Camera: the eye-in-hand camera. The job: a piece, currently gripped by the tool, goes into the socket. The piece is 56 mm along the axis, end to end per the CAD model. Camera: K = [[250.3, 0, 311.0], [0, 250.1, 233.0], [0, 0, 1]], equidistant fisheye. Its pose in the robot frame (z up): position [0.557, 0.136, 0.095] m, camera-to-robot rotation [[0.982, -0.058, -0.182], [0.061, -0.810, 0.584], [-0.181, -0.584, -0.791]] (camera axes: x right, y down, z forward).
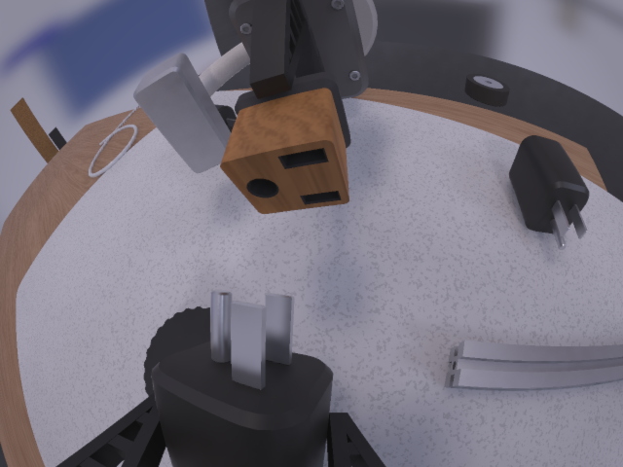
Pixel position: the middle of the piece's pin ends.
(243, 294)

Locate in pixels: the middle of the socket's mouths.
(288, 184)

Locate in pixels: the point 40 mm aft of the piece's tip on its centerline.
(247, 444)

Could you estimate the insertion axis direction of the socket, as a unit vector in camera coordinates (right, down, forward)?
[0.03, -0.90, 0.44]

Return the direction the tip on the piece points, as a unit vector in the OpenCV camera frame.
[0.05, -0.99, 0.09]

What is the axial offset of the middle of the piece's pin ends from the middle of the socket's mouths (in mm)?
21.1 mm

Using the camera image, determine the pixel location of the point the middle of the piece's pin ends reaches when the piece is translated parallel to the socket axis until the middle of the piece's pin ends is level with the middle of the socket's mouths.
(256, 206)

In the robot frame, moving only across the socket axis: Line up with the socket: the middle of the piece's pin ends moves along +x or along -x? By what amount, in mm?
+x, 9.9 mm

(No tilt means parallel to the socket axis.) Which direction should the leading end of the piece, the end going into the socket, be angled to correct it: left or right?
right

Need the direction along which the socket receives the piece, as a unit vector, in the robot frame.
[0.00, 0.99, 0.17]

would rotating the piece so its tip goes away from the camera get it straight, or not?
yes

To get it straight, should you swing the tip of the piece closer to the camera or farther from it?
farther

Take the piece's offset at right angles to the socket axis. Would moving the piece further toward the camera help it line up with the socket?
Yes

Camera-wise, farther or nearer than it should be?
Farther

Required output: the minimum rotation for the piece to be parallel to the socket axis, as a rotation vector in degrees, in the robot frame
[-21, -1, 5]

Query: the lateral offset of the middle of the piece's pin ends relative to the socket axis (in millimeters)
12.0 mm
